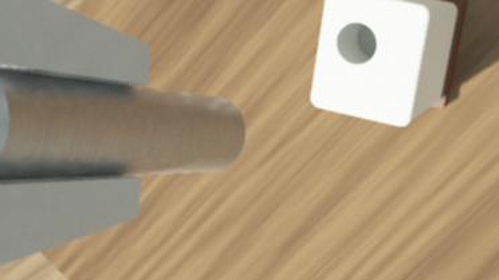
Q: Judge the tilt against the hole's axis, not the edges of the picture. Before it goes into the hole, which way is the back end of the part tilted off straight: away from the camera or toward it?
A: The back end is tilted 3° away from the camera.

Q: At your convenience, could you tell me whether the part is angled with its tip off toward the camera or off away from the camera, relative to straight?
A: Toward

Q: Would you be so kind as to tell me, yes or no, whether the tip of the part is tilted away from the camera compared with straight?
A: No

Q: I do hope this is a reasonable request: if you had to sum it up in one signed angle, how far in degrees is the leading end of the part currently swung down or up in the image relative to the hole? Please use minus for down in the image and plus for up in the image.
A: -14°

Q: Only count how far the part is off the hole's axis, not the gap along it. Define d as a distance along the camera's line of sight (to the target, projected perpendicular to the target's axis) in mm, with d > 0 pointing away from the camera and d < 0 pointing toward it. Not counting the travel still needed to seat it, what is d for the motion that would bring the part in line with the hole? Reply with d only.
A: 3

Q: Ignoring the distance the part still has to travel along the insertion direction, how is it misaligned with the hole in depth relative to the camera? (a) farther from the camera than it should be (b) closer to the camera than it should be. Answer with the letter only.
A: b

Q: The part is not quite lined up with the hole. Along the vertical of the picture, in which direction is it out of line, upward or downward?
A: Downward

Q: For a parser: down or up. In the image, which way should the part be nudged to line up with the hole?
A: up
